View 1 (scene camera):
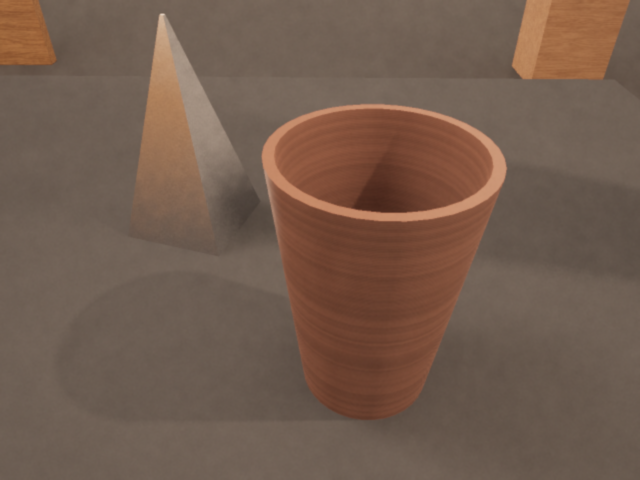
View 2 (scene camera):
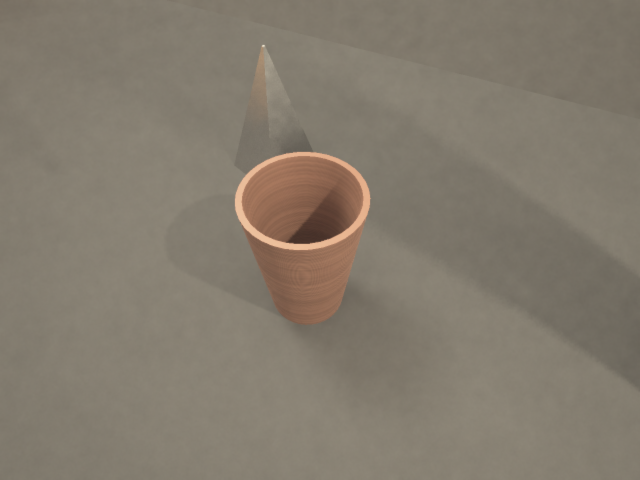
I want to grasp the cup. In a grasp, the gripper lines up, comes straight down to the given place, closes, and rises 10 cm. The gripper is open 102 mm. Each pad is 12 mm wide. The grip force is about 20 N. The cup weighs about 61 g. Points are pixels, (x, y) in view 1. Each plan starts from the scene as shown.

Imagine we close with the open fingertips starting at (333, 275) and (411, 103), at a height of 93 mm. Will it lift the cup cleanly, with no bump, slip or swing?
Yes.

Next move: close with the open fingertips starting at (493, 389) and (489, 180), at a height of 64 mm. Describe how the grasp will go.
It slips out as the fingers close.

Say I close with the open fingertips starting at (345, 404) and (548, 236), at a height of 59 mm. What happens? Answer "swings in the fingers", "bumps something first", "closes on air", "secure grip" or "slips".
slips

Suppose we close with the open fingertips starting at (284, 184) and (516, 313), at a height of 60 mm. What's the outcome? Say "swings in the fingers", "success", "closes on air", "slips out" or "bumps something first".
success

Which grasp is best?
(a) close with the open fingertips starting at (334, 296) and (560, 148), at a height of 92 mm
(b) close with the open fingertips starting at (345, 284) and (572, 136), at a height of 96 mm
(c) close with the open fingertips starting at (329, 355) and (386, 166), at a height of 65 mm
(c)
